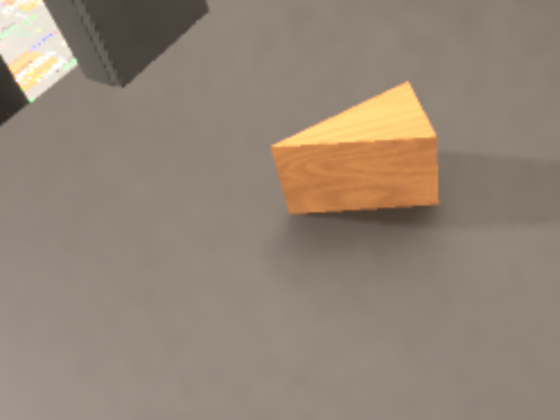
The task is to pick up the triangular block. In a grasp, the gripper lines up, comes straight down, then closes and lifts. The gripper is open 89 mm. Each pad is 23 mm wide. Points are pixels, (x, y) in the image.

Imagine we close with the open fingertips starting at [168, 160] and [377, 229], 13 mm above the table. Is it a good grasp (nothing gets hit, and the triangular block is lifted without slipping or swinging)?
No.
